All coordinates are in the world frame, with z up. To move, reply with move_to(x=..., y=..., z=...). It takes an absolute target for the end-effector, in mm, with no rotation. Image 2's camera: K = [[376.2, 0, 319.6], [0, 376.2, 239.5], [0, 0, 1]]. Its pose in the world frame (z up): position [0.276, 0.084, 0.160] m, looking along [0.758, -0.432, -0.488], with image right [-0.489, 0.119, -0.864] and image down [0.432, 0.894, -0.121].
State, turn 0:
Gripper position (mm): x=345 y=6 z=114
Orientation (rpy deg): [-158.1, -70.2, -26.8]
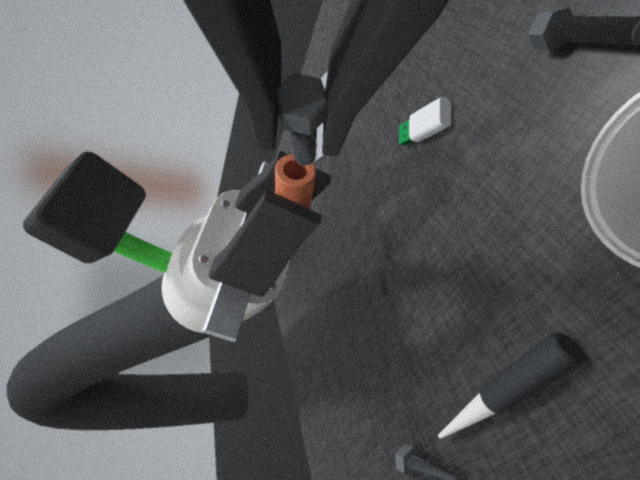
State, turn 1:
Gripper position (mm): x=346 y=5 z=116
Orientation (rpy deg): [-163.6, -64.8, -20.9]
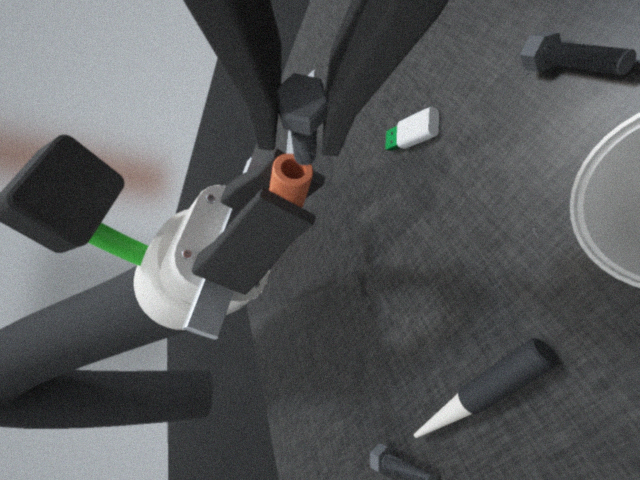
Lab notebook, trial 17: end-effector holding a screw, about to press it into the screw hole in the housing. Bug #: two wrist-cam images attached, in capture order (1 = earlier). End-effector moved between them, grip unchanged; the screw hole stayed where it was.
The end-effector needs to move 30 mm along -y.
move_to(x=346, y=-25, z=116)
